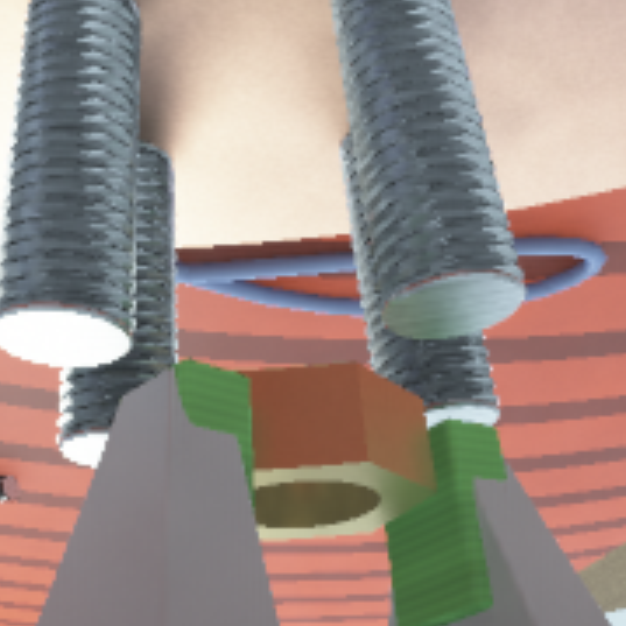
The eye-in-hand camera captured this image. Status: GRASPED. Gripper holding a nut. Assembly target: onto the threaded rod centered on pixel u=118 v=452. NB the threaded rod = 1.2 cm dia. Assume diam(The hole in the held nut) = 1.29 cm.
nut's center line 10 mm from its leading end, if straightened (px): (305, 505)
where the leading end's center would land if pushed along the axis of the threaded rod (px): (294, 402)

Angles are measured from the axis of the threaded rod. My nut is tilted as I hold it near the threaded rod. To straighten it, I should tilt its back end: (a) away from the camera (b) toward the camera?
a

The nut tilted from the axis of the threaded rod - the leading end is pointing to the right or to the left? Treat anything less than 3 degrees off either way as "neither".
neither
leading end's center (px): (295, 409)
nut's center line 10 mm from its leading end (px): (302, 503)

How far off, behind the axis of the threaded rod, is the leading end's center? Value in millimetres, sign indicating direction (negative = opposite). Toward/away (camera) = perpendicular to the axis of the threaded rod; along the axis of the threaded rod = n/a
-14
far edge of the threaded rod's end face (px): (122, 470)
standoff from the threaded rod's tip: 1 mm

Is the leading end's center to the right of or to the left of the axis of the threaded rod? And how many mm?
right, 16 mm

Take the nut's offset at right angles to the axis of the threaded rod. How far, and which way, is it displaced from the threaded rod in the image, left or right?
16 mm right
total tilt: 3 degrees
